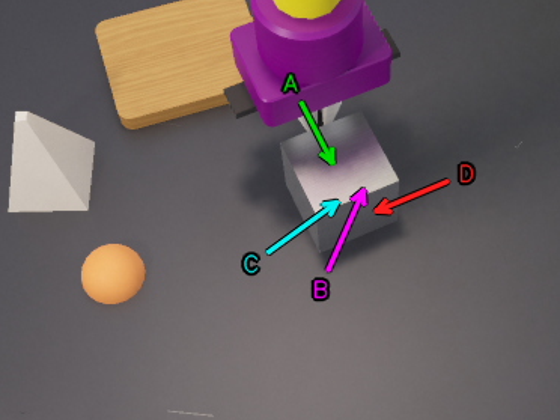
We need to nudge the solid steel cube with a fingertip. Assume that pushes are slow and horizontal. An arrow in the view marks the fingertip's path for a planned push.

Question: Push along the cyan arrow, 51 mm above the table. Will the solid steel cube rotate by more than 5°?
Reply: Yes
